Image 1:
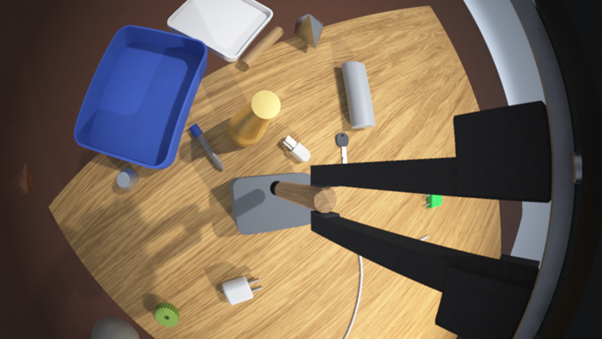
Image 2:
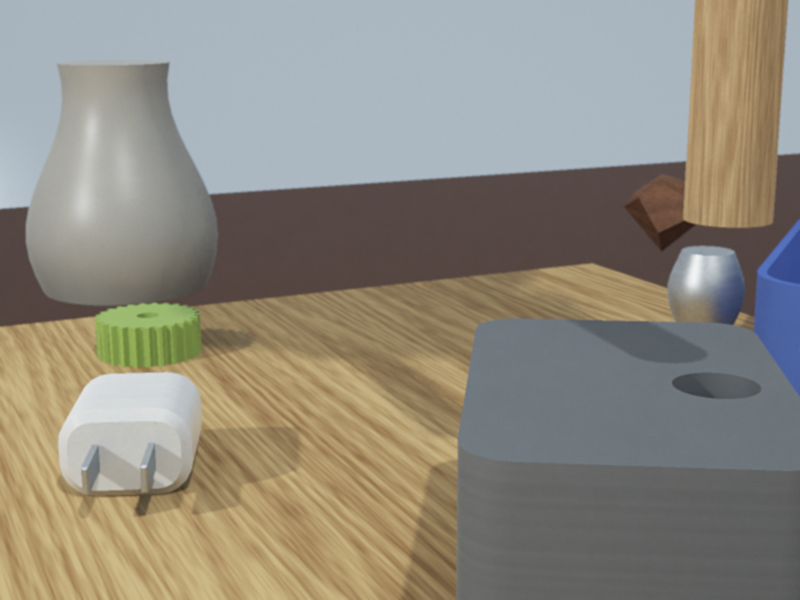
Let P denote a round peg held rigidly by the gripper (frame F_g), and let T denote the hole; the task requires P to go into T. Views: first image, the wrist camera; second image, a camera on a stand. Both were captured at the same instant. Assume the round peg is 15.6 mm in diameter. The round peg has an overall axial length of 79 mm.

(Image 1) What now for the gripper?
Move the round peg 3.8 mm to the far side. Then guide it straight in.

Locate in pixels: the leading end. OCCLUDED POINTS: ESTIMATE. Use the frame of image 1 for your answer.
[282, 190]

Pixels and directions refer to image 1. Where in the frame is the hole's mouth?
[277, 188]

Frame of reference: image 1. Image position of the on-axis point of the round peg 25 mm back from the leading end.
[292, 192]

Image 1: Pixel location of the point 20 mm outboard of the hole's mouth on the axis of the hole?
[283, 189]

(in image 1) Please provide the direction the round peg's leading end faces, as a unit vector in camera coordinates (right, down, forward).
[-0.40, 0.01, 0.92]

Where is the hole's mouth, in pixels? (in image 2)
[716, 385]

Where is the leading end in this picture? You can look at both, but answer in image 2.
[727, 219]

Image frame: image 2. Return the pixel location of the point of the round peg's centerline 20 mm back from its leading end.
[734, 107]

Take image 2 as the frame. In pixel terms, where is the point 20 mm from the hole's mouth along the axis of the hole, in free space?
[722, 278]

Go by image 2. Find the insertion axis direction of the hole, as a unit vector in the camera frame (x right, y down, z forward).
[0.00, 0.97, 0.23]

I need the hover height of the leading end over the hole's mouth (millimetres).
29.9

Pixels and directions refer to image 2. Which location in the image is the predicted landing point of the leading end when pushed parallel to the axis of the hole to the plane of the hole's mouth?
[718, 379]

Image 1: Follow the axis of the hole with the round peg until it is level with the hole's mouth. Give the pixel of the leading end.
[273, 187]

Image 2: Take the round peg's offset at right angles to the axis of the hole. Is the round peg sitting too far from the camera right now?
Yes

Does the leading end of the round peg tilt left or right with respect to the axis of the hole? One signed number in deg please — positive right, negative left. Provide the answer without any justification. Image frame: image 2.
-0.2

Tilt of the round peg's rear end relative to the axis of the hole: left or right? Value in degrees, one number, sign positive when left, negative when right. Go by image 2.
-0.2
